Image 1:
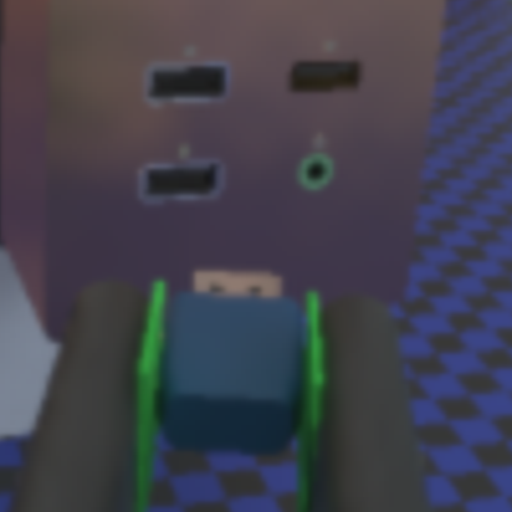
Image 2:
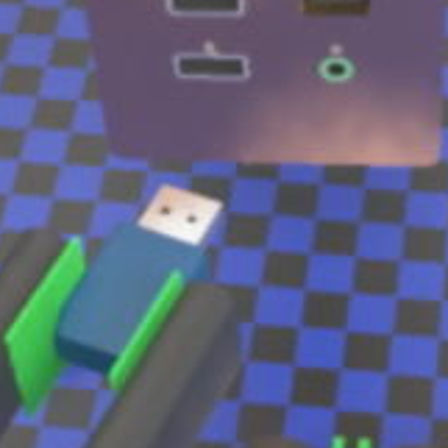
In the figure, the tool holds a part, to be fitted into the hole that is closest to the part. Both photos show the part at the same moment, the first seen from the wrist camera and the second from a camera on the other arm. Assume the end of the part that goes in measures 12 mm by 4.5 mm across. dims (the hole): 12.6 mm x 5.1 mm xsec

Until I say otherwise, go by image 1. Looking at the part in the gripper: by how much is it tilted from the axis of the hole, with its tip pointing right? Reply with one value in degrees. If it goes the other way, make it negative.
+21
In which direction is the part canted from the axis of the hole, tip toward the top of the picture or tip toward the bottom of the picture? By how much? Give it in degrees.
4° down
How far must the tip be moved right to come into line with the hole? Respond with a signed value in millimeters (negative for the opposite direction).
+1.4
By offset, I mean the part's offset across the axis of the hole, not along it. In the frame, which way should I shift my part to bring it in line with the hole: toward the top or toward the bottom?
top
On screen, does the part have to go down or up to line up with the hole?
Up
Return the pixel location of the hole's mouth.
(181, 181)
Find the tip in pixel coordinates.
(236, 286)
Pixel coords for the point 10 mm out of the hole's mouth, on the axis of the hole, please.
(201, 205)
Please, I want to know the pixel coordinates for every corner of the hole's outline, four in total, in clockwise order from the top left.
(145, 169), (219, 164), (217, 192), (144, 198)
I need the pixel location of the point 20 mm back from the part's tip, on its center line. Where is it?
(232, 351)
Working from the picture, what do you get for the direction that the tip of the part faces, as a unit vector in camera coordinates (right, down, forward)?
[0.01, -0.34, 0.94]
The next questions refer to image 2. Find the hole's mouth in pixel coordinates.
(211, 66)
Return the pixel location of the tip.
(193, 201)
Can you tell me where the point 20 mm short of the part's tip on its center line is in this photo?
(143, 280)
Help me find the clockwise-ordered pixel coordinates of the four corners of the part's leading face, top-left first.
(163, 183), (222, 203), (224, 219), (165, 200)
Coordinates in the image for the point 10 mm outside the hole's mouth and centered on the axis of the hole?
(207, 105)
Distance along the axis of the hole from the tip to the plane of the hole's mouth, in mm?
30.3 mm
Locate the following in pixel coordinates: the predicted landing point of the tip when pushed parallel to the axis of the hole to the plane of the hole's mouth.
(207, 80)
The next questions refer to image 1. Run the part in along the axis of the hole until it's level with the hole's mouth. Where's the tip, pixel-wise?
(174, 203)
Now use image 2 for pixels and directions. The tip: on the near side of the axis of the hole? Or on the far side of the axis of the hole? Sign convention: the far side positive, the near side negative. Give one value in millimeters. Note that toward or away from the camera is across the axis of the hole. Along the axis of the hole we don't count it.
+4.0
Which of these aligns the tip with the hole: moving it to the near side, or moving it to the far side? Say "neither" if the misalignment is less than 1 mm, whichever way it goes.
Near side
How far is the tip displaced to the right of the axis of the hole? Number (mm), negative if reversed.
-0.5
